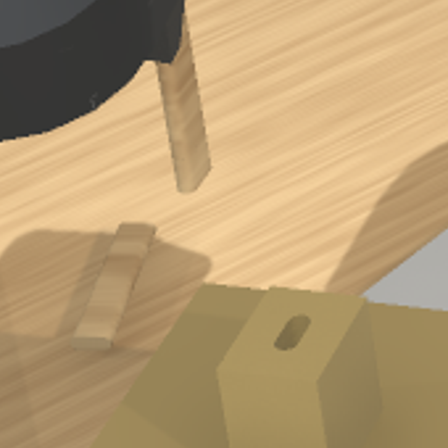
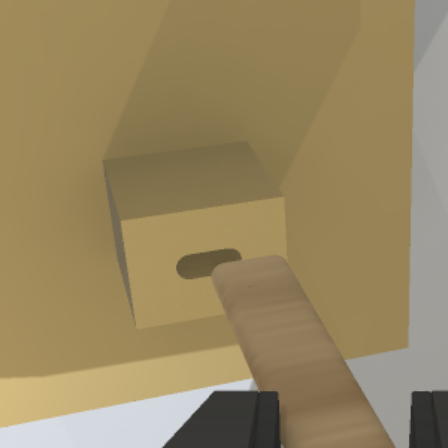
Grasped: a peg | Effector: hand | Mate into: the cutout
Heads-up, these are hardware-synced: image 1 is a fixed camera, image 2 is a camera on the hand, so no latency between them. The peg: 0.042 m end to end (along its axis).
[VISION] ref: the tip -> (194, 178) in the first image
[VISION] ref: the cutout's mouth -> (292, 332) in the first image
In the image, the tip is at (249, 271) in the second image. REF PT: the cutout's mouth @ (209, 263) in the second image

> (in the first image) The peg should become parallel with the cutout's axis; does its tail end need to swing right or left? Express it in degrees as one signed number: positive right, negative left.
0
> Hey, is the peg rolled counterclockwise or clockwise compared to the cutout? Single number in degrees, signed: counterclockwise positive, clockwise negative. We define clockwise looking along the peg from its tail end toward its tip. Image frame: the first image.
0
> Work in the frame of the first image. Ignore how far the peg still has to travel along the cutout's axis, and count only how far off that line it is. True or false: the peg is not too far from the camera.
False
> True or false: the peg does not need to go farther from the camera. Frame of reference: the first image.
True
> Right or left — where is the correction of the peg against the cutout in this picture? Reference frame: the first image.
Right
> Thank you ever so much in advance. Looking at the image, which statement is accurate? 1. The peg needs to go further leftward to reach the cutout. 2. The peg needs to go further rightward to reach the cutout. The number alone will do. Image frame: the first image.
2
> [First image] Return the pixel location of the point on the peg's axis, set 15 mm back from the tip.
(181, 97)
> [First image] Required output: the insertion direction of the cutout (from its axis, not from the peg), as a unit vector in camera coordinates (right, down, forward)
[0.11, 0.91, 0.40]
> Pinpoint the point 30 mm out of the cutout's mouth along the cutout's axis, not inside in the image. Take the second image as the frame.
(260, 379)
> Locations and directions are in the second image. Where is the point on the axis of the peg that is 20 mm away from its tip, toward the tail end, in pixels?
(298, 367)
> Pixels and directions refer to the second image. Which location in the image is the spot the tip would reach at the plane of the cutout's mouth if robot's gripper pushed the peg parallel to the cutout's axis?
(202, 178)
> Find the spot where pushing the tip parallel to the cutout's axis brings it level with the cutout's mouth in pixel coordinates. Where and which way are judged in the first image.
(219, 323)
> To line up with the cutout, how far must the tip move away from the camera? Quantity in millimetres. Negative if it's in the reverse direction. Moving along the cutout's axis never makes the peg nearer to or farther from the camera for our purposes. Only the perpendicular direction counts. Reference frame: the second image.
12
